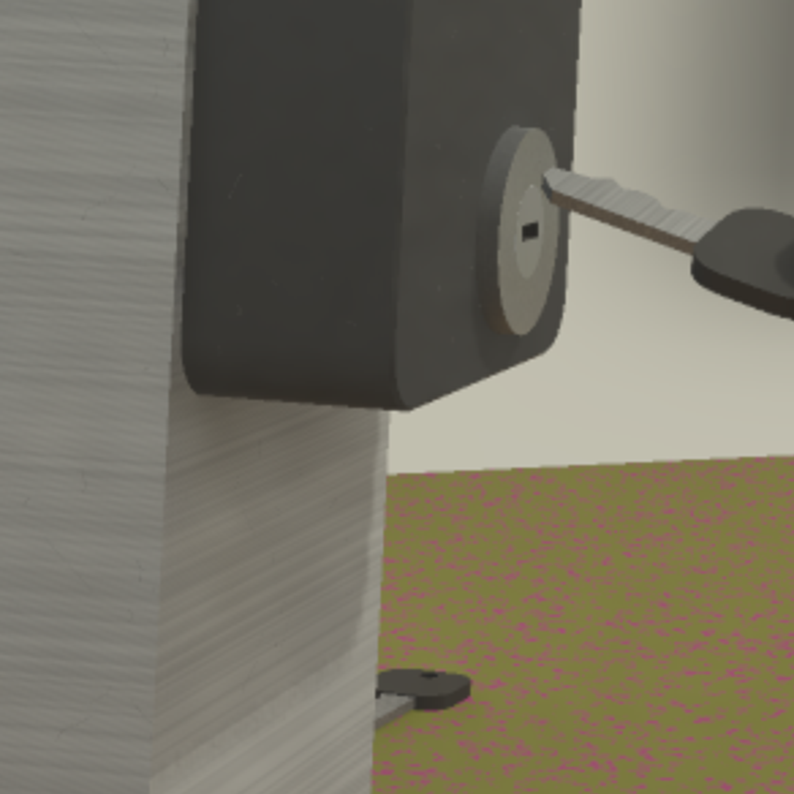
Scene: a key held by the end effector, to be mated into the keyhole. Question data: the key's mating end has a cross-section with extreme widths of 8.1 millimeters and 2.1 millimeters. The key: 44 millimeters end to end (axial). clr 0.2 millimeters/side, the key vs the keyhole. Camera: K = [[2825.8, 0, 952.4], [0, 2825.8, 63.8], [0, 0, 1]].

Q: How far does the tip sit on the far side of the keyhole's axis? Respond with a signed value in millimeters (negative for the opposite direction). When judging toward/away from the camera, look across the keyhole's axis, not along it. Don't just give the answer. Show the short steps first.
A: Tip at (546, 177), keyhole at (529, 231)
Gap along the axis ≈ 16.4 mm
Pushed straight in, it lands at (427, 169)
Its miss has a component of 106.2 px toward the camera
Scale that way ≈ 2.13 px/mm
Offset = 106.2 / 2.13 = 49.9 mm
=> -49.9
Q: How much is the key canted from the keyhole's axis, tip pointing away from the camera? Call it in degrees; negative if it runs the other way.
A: 7
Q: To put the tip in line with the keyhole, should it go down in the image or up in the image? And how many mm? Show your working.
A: Tip at (546, 177), keyhole at (529, 231)
Gap along the axis ≈ 16.4 mm
Pushed straight in, it lands at (427, 169)
Its miss has a component of 54.7 px up in the image
Scale that way ≈ 7.06 px/mm
Offset = 54.7 / 7.06 = 7.7 mm
=> down, 7.7 mm
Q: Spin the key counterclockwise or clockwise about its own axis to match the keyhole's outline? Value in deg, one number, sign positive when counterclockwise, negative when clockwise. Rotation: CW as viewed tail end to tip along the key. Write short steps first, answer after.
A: Across its tip, its midline runs from (545, 184) to (547, 170)
Matched to the keyhole, that would run from (544, 184) to (549, 170)
So it's rolled about 21° counterclockwise
=> -21
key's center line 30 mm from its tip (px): (748, 251)
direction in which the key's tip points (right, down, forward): [-0.91, -0.31, 0.27]
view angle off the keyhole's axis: 74°
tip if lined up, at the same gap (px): (635, 239)
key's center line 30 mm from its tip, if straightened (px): (768, 192)
